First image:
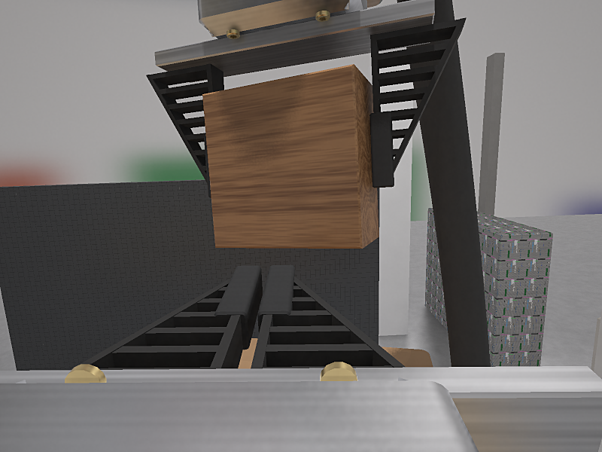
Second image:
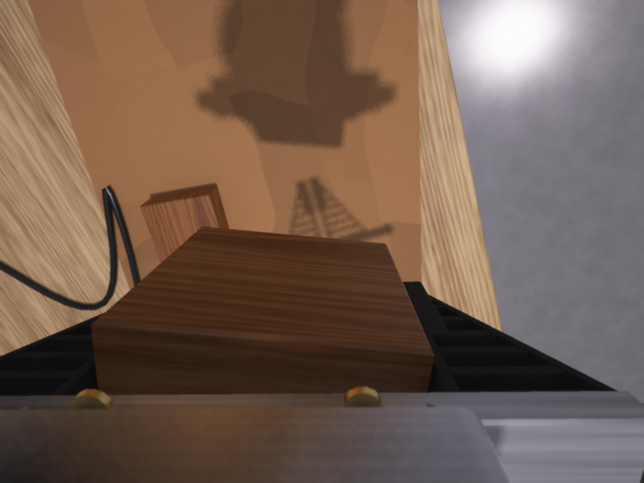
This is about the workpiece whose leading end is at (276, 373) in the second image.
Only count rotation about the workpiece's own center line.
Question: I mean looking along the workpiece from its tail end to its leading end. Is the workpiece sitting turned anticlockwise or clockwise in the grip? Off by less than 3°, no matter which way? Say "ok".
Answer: ok
